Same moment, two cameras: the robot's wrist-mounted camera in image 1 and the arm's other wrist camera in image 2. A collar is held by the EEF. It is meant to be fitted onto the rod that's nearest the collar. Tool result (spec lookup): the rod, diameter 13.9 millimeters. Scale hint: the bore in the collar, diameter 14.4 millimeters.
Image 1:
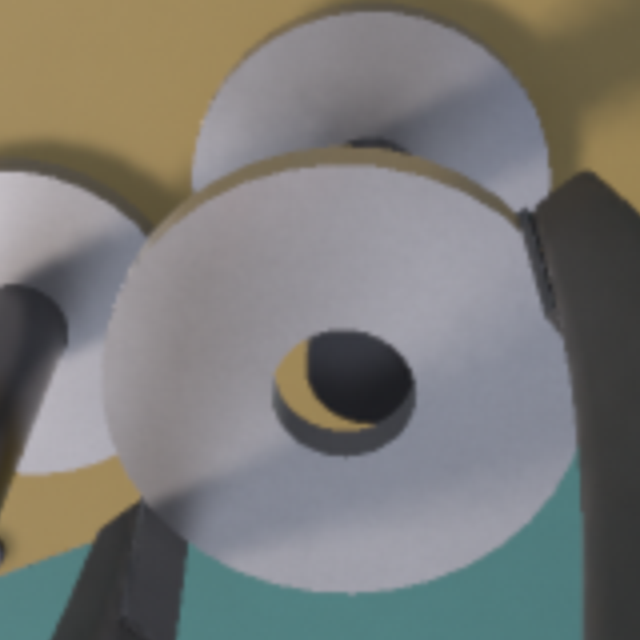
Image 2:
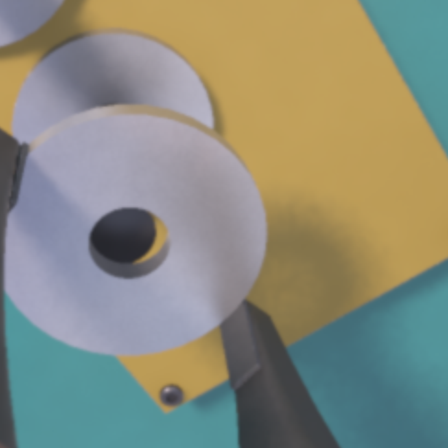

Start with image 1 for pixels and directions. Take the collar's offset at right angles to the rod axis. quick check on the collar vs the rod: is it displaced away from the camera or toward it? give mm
toward the camera, 2.0 mm
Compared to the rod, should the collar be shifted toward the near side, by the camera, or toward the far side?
Toward the far side, 2.0 mm.
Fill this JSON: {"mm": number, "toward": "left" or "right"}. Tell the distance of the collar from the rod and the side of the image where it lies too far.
{"mm": 2.7, "toward": "left"}
